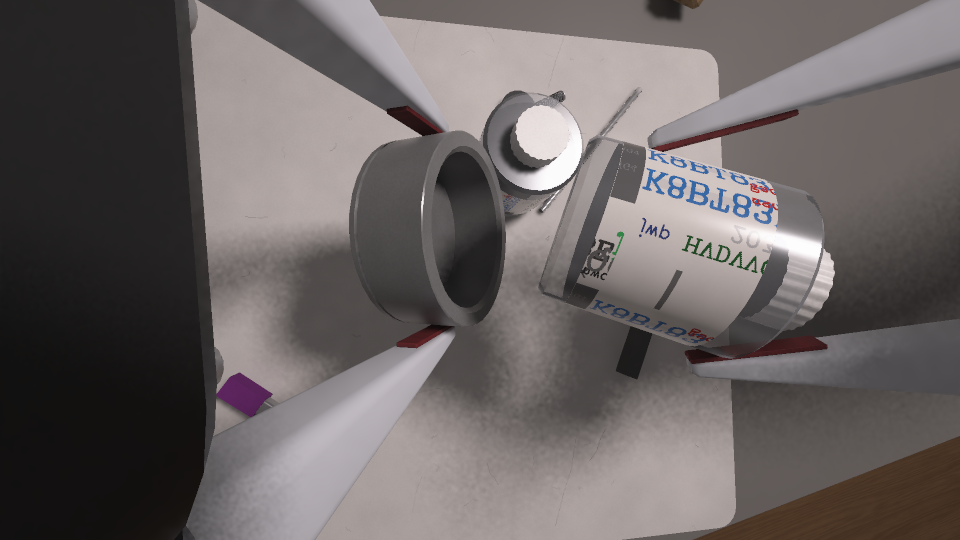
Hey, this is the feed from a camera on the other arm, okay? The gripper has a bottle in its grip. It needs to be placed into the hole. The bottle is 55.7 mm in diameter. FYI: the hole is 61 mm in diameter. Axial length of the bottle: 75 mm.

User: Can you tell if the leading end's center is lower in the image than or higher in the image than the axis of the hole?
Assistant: higher
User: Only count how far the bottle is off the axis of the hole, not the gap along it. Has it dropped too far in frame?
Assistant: No
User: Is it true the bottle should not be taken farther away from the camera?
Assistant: No
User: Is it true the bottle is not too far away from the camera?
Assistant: Yes
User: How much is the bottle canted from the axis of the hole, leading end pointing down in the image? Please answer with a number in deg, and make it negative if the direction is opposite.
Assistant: -20
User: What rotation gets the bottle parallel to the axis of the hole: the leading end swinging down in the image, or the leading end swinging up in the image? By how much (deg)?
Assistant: down, 20°
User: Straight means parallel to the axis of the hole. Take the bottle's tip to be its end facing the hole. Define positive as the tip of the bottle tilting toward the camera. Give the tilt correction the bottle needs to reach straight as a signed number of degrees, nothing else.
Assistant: -12
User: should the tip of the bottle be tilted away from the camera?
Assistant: yes
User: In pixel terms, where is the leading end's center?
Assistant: [562, 216]
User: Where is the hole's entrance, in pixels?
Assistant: [473, 231]
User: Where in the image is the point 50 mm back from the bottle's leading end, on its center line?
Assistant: [712, 262]
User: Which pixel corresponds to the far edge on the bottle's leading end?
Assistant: [562, 212]
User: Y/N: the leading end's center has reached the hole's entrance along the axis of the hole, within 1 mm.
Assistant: no
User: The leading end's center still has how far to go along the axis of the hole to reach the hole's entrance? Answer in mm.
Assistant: 36 mm
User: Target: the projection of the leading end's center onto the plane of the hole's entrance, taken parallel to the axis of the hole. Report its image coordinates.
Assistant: [467, 221]
